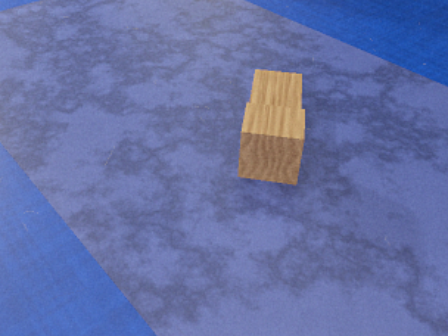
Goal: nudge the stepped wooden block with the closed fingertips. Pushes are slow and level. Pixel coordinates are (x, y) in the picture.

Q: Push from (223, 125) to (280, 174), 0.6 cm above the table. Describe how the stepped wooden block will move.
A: It slides, and turns counterclockwise by about 25° (seen from above).
